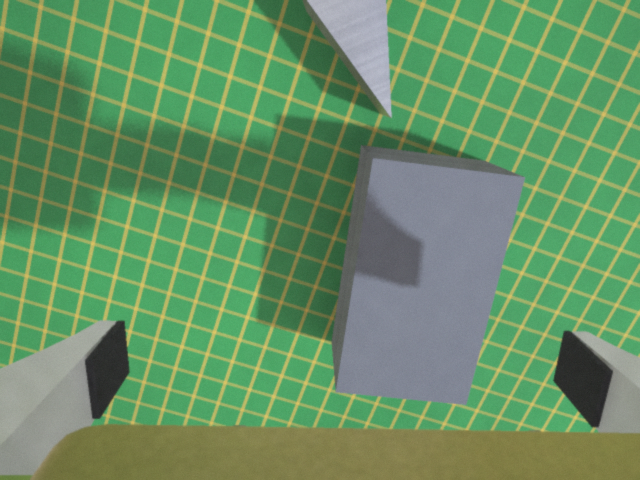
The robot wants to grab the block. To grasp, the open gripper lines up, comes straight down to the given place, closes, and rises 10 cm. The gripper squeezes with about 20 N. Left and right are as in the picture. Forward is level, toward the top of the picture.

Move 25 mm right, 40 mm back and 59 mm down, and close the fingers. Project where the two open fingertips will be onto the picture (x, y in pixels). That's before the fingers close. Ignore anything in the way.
[263, 357] and [528, 362]

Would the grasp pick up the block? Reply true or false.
true

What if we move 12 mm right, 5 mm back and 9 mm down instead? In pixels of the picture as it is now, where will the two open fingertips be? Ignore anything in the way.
[188, 345] and [580, 354]

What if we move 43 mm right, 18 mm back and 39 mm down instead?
[310, 331] and [618, 338]

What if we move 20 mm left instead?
[39, 347] and [473, 356]

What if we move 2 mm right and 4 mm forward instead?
[135, 329] and [570, 339]

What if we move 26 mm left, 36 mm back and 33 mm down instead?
[97, 392] and [410, 398]

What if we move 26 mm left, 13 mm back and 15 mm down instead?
[57, 362] and [430, 370]
